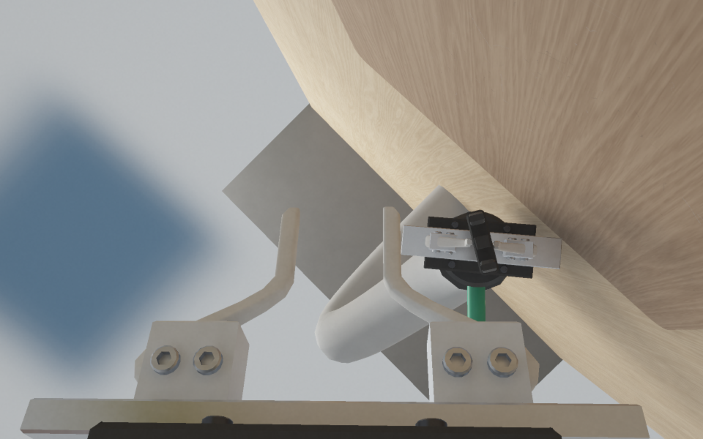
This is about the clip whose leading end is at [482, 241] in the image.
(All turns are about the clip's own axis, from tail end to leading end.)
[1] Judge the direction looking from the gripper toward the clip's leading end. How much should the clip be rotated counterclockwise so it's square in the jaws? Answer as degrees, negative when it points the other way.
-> 18.4
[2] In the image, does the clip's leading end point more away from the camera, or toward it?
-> Toward
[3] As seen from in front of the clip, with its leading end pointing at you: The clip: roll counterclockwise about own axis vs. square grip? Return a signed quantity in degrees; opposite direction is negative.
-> 18.4
